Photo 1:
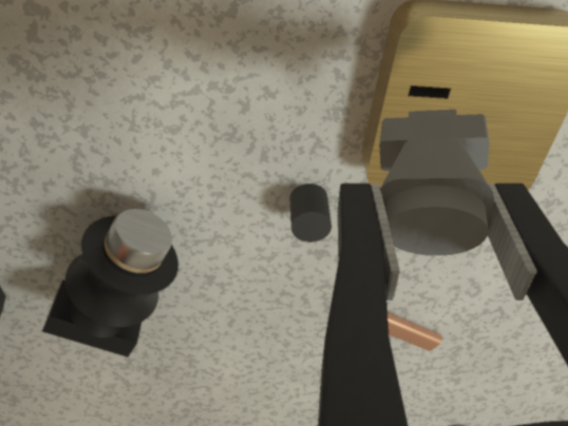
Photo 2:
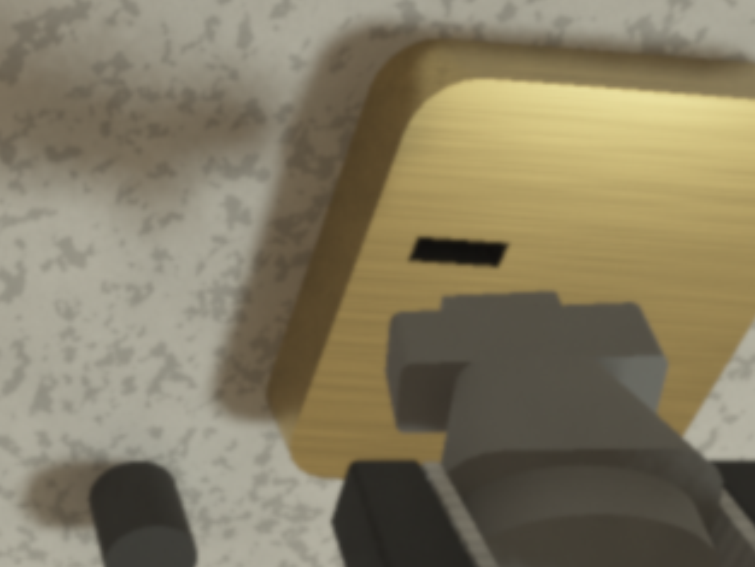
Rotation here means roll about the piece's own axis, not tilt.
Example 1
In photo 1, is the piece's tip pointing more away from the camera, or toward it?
away
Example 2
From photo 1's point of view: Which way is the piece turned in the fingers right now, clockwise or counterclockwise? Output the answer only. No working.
counterclockwise
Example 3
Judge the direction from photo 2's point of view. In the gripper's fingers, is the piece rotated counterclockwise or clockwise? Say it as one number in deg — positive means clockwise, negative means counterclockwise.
-10
